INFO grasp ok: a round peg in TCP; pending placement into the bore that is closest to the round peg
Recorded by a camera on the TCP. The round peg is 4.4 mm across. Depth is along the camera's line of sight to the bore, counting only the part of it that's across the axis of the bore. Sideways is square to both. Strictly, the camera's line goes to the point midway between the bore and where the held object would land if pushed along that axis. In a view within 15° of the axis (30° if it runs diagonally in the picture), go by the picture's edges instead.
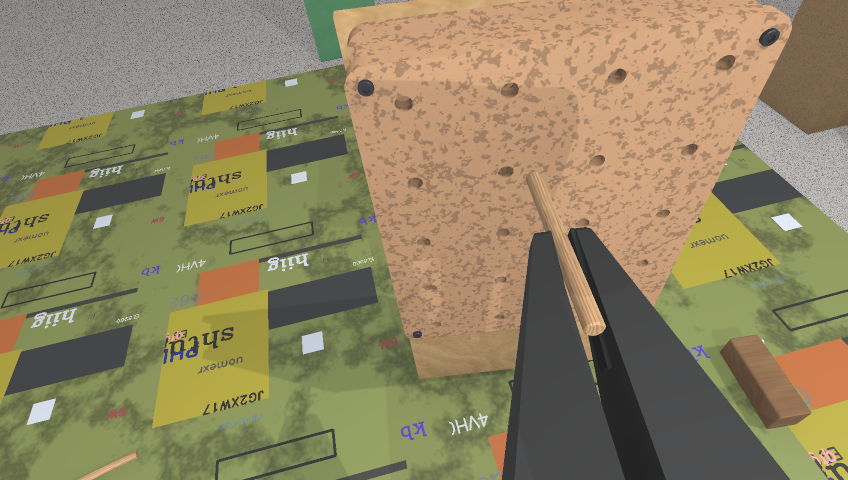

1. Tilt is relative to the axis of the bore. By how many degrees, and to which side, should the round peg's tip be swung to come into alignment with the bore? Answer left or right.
2 degrees, right

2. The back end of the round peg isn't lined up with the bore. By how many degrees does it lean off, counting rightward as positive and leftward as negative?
+2°
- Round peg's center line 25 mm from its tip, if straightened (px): (556, 244)
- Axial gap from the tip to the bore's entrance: 10.5 mm

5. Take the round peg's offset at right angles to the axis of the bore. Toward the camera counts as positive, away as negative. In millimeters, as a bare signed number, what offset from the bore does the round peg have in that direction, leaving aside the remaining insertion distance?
4.3

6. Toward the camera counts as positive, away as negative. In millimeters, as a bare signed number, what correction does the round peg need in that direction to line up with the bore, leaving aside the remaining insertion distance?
-4.3

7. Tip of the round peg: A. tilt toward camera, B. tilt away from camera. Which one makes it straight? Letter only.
A

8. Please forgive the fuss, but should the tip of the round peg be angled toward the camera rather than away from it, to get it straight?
Yes

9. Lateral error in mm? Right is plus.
7.1 mm

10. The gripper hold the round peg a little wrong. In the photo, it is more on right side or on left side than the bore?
Right side
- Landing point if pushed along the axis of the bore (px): (525, 154)
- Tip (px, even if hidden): (533, 177)
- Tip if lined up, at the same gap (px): (512, 195)
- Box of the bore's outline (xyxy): [498, 166, 513, 178]
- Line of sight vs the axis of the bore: 42°
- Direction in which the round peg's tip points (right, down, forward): [-0.07, -0.68, 0.73]
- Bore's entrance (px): (505, 172)
